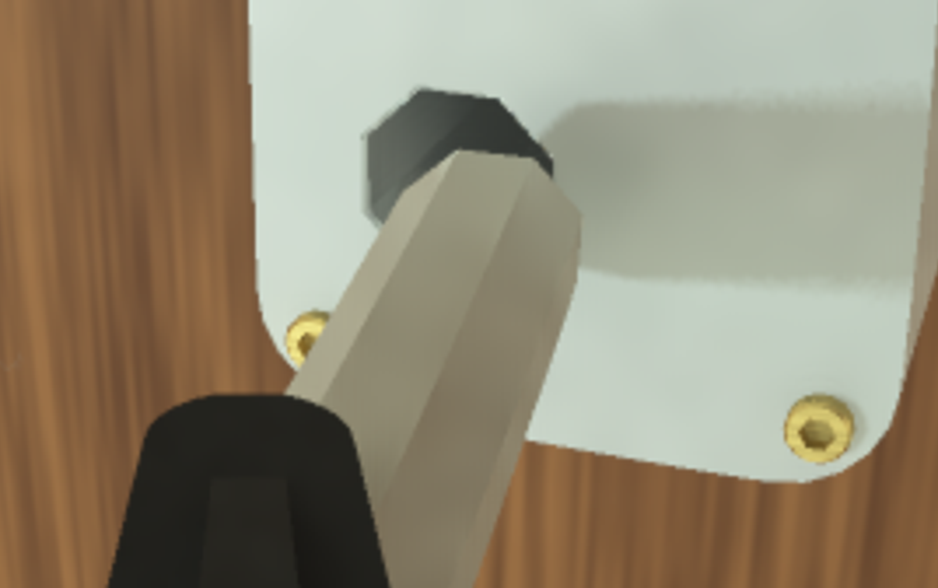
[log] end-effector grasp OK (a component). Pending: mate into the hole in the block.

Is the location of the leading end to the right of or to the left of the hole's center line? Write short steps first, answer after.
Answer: Leading end at [489, 237], hole at [456, 187]
Gap along the axis ≈ 8.4 mm
Pushed straight in, it lands at [528, 193]
Its miss has a component of 72.5 px right
Scale that way ≈ 13.08 px/mm
Offset = 72.5 / 13.08 = 5.5 mm
Answer: Right
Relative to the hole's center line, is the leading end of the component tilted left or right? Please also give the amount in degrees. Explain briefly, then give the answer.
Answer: Leading end at [489, 237]
30 mm back along its center line: [388, 460]
If it were straight, that would be at [307, 443]
The difference has a component of 80.9 px right
At about 17.17 px/mm, that's 80.9 / 17.17 = 4.7 mm
Its tail end leans asin(4.7 / 30) = 9° that way, so its leading end points left
Answer: Left, 9°
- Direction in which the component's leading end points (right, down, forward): [0.30, -0.25, 0.92]
